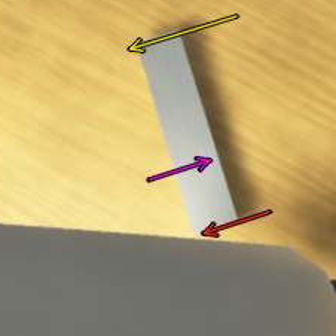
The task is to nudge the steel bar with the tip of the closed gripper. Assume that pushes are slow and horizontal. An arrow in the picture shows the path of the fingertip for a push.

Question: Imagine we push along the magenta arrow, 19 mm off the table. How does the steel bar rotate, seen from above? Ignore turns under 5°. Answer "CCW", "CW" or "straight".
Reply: CCW
